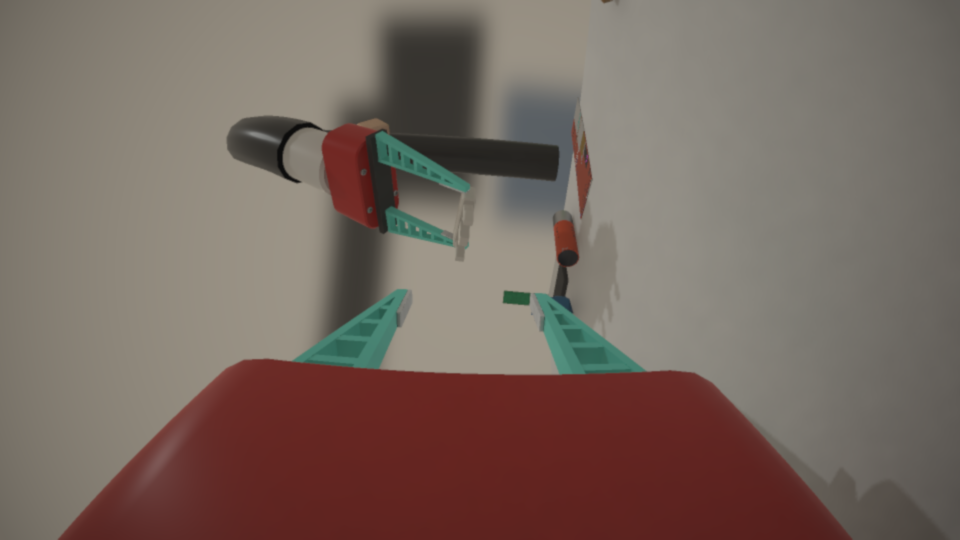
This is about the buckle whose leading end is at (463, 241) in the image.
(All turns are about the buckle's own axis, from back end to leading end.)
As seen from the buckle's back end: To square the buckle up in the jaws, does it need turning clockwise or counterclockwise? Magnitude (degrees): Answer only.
Clockwise, 10°
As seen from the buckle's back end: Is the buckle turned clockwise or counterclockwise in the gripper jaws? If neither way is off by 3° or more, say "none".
Counterclockwise
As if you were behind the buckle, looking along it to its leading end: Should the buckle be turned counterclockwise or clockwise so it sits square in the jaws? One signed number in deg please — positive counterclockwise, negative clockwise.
-10
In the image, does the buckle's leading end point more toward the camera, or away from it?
Toward
